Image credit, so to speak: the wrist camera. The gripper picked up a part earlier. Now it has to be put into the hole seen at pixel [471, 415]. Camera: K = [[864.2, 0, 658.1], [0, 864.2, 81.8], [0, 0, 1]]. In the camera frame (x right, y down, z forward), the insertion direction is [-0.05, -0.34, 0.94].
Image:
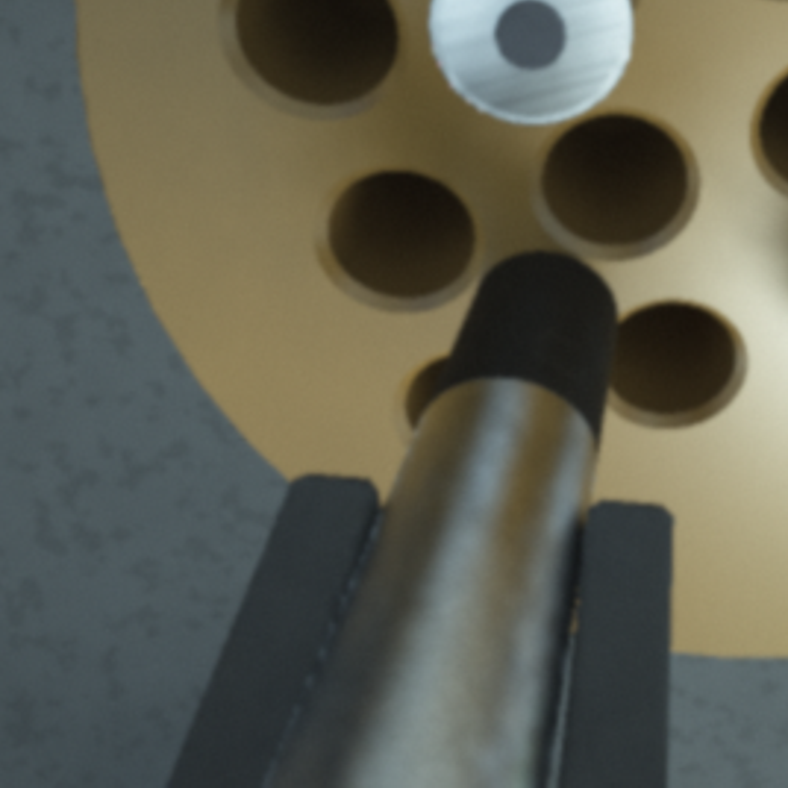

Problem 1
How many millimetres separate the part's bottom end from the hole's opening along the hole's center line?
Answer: 8 mm

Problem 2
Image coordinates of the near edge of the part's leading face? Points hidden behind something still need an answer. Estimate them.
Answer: (558, 250)

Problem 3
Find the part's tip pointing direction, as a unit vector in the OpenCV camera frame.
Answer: [0.05, -0.34, 0.94]

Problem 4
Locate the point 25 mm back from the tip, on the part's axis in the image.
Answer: (503, 463)

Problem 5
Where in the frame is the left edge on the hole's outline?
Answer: (402, 406)

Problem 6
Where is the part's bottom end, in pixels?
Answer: (546, 312)

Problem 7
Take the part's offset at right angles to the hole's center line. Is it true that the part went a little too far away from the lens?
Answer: No

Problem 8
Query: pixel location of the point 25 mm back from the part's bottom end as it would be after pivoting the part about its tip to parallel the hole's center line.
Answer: (528, 462)

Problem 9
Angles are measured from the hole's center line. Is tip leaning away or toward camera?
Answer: toward

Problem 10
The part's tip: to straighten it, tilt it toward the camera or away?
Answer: Away, by 2°.

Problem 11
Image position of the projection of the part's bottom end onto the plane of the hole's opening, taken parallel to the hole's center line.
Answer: (550, 278)

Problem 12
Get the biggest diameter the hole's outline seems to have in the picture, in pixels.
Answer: 137

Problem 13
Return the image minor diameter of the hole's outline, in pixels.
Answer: 109

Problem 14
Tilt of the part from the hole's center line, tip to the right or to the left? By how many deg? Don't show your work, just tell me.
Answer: 6° right

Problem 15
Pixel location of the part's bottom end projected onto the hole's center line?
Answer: (462, 455)

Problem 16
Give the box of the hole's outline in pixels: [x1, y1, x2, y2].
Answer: [402, 358, 539, 468]
